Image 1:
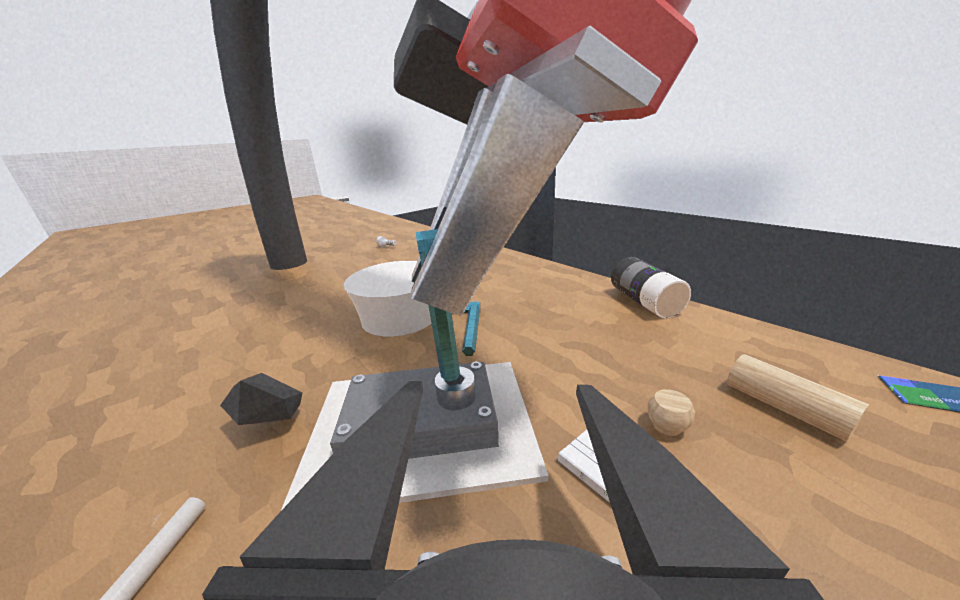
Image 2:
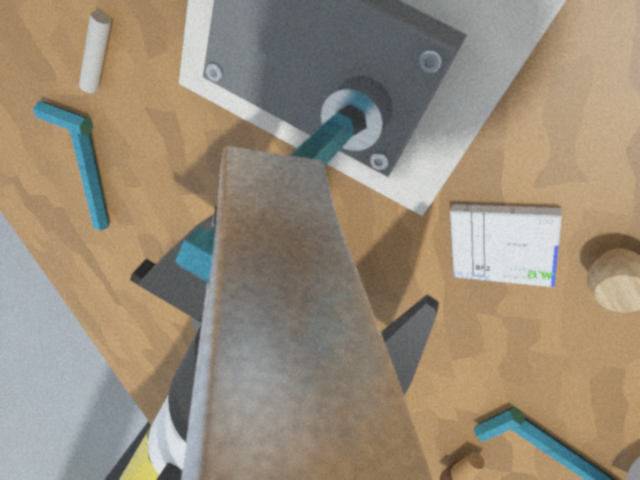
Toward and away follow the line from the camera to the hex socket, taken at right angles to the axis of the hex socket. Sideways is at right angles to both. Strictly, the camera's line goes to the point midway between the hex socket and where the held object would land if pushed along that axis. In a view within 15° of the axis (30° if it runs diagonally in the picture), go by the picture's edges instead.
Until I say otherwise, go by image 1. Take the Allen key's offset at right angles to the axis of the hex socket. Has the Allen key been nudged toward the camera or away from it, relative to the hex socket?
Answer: Toward it
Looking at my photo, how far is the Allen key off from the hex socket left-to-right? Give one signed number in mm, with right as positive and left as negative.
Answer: -1.8 mm
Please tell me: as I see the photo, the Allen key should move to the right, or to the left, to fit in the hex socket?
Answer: To the right
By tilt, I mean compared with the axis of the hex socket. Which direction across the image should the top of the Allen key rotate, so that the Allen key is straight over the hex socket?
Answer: Right
